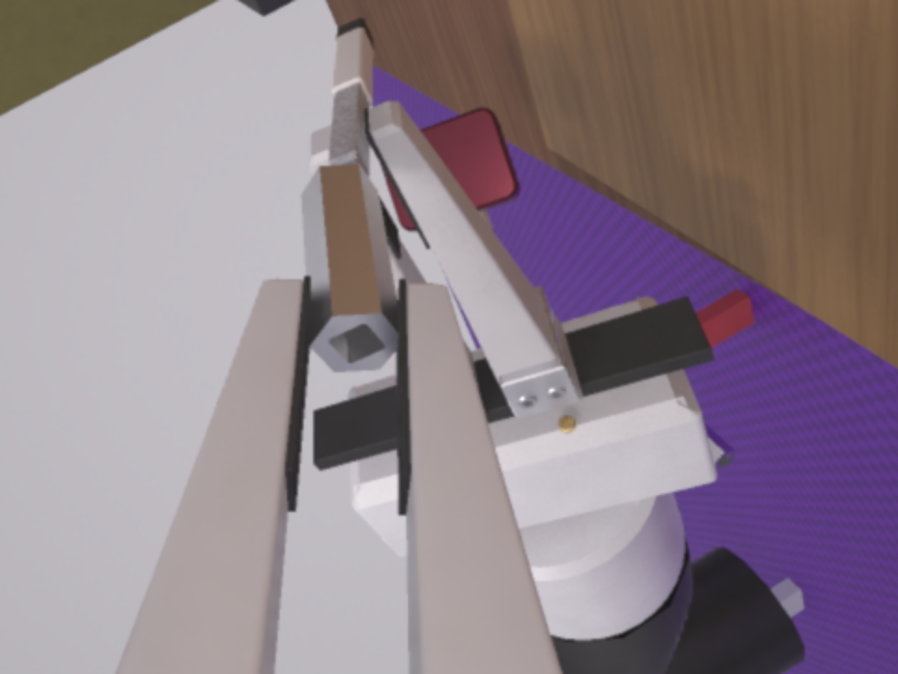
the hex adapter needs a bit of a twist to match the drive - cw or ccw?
cw
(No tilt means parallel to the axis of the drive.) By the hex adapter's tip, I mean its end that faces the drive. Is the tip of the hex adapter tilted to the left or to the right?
The tip is tilted to the left.
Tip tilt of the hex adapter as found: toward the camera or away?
As found, the tip is tilted 4° toward the camera.
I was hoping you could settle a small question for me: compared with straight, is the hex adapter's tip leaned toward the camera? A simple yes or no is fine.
Yes
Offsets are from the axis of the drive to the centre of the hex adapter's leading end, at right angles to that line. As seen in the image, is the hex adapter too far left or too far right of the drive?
Too far left
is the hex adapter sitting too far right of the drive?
no
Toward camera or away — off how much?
1 mm away from the camera.
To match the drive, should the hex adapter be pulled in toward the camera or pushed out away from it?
Pulled in
